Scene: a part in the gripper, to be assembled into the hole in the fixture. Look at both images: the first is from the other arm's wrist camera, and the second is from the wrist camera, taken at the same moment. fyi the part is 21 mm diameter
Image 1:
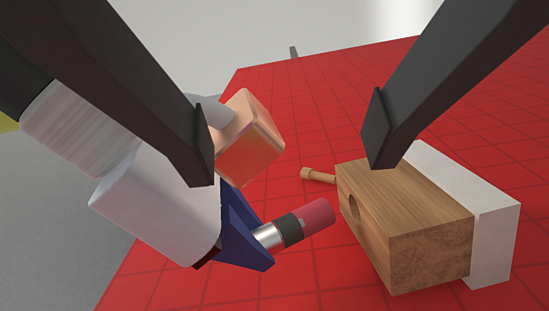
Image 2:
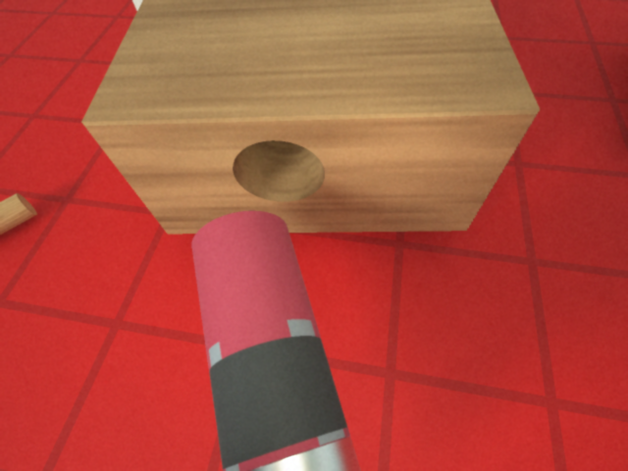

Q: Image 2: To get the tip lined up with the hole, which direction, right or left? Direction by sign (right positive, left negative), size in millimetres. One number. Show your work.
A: Tip at (241, 238), hole at (279, 174)
Gap along the axis ≈ 17.7 mm
Pushed straight in, it lands at (250, 176)
Its miss has a component of 28.8 px left
Scale that way ≈ 4.12 px/mm
Offset = 28.8 / 4.12 = 7.0 mm
=> 7.0
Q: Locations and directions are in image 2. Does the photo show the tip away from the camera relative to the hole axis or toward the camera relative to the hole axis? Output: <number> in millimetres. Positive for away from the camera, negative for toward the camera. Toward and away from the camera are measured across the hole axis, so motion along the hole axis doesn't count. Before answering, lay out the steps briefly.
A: Image 2: tip at (241, 238), hole at (279, 174)
Image 1: tip at (327, 210), hole at (354, 209)
Let g be the gap along the axis, d the offset away from image 2's camera, and s the offset to the right in image 2
s ≈ -7.0 mm
In image 2 it looks 14.8 mm out along the axis: 0.76 g + 0.65 d + 0.03 s = 14.8
In image 1 it looks -3.9 mm across the axis (down is positive): 0.63 d + 0.77 s = -3.9
Solving: g = 17.7 mm, d = 2.4 mm
=> 2.4
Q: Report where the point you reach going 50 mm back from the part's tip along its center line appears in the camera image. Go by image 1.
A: (266, 240)
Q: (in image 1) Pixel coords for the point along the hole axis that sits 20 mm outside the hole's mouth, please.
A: (327, 216)
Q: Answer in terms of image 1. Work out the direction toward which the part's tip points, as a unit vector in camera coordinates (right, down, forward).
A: [0.88, -0.35, 0.32]
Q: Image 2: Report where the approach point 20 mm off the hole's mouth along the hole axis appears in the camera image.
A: (273, 245)
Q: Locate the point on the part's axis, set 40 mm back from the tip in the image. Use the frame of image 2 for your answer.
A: (285, 437)
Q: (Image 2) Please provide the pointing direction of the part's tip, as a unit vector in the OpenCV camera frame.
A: [-0.28, -0.83, 0.49]
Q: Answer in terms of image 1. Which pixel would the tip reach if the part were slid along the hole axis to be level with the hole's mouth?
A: (350, 204)
